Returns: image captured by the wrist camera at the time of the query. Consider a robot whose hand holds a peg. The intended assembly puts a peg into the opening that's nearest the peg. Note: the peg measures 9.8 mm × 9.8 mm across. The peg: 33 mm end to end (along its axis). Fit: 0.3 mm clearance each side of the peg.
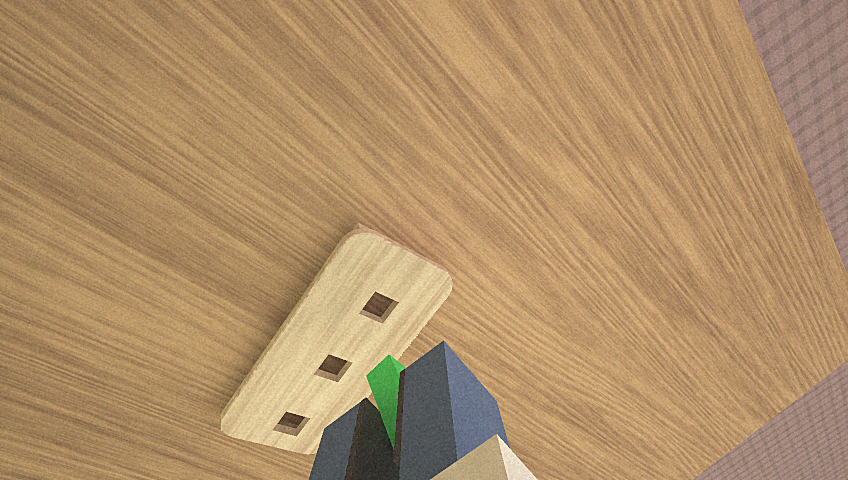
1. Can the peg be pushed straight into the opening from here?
Not yet. Tilt the peg's back end 5° left and 5° farther from the camera, pivoting on its tip. Turn it 16° counterclockwise, as seen from its back end. Shift the peg 3 mm right and 6 mm closer to the camera. Then slide it straight in.
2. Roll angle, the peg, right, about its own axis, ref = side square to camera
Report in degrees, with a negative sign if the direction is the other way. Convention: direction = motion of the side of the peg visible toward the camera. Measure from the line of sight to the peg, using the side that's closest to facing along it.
-22
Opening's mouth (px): [379, 307]
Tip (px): [387, 372]
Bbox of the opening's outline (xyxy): [358, 291, 399, 323]
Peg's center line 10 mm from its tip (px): [396, 393]
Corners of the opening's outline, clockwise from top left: [375, 291], [399, 302], [382, 323], [358, 313]
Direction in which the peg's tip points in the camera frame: [-0.34, -0.37, 0.87]
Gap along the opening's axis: 25 mm
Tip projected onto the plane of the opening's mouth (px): [373, 323]
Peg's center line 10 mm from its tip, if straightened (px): [394, 396]
